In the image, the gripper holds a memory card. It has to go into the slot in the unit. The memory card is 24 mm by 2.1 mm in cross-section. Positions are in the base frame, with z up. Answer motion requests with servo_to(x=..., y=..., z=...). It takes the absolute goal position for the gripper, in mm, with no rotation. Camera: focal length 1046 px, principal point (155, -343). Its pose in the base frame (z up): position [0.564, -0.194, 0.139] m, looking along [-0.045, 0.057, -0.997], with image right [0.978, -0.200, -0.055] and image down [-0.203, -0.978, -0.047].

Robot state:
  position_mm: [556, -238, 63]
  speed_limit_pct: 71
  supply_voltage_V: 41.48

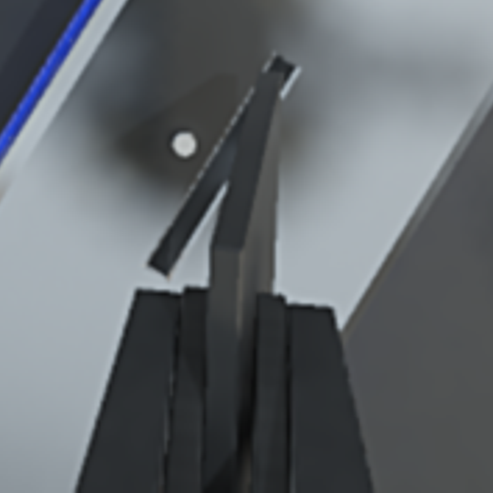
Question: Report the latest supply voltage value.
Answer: 41.48 V
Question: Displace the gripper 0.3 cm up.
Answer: servo_to(x=556, y=-238, z=66)
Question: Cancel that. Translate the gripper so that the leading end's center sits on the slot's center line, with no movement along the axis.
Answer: servo_to(x=552, y=-238, z=63)
